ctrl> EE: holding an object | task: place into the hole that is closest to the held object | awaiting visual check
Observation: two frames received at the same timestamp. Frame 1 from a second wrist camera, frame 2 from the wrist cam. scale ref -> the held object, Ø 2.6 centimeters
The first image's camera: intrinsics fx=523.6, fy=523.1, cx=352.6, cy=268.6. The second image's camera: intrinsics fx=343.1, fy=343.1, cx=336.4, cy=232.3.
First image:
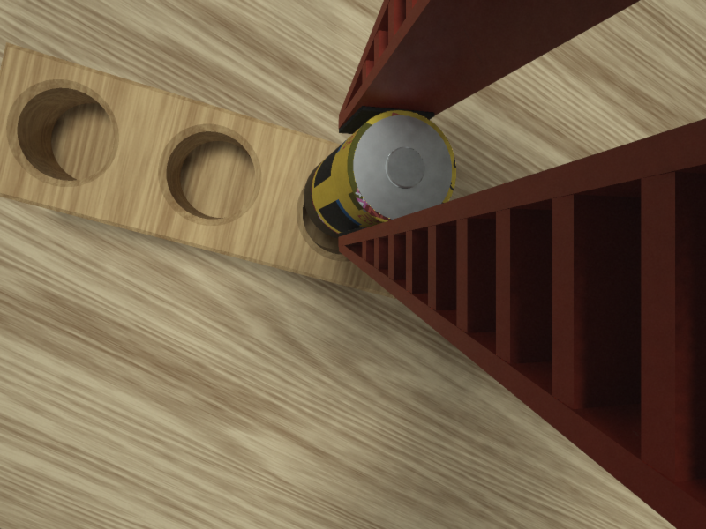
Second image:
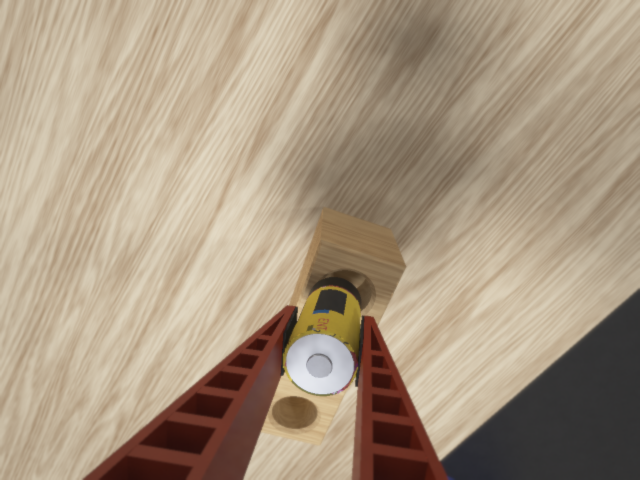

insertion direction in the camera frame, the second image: [-0.01, -0.38, 0.93]
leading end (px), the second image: (334,301)
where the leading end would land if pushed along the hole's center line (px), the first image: (342,198)
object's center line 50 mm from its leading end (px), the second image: (319,364)
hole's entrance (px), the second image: (344,296)
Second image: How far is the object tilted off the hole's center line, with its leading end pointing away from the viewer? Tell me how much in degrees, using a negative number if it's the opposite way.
9
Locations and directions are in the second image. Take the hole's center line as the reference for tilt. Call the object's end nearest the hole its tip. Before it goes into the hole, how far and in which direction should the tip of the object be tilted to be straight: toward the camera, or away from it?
9° toward the camera
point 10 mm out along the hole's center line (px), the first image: (348,213)
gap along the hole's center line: 4.5 mm
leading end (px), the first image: (344,197)
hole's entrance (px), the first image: (344,213)
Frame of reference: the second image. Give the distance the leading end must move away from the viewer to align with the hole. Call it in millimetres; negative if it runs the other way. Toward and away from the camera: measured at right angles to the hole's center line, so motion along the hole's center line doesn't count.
-0.2
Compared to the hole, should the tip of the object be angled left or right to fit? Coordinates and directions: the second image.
Left.
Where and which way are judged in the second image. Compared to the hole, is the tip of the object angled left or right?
Right.
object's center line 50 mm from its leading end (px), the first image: (404,168)
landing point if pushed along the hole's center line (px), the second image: (334,296)
